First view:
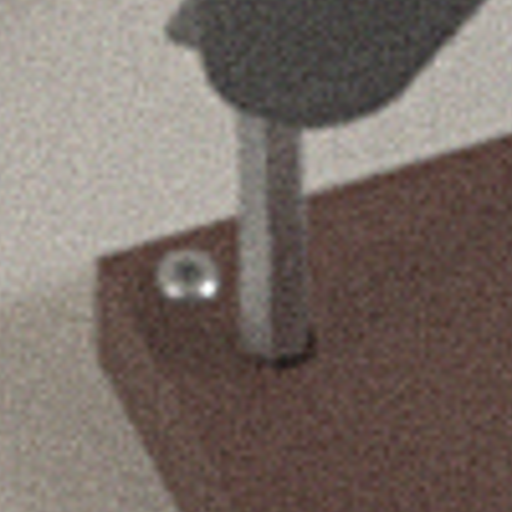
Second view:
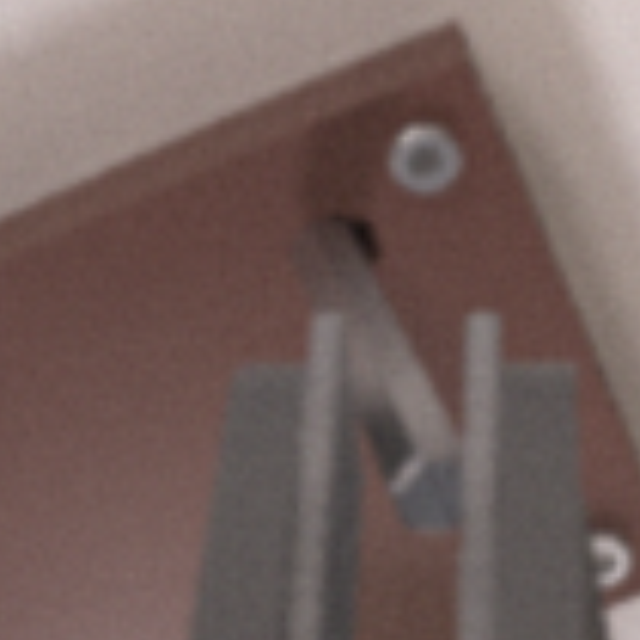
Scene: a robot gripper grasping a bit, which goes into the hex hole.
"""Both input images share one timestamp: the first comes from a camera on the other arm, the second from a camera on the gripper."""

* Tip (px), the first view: [275, 342]
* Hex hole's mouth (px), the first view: [282, 343]
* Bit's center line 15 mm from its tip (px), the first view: [271, 171]
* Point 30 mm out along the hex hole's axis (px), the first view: [292, 41]
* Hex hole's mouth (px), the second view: [345, 248]
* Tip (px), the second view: [322, 250]
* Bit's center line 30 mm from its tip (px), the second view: [407, 432]
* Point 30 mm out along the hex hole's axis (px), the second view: [346, 449]
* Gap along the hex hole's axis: 1.8 mm
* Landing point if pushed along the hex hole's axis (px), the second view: [322, 240]
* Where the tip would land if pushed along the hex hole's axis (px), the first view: [275, 359]
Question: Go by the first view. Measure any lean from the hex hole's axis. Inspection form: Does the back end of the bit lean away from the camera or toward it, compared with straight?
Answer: The back end leans 10° away from the camera.
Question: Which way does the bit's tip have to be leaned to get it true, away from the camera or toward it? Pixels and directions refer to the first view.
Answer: Away
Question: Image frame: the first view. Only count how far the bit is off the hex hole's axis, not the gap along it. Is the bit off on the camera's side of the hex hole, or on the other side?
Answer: the camera's side
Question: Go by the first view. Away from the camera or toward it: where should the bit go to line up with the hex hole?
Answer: Away from it
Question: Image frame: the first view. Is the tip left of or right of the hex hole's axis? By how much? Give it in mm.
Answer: Left, 0.5 mm
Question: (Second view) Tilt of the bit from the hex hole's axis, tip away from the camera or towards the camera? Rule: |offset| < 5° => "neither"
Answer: neither
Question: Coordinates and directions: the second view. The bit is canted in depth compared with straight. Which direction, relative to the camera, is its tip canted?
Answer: Away from the camera
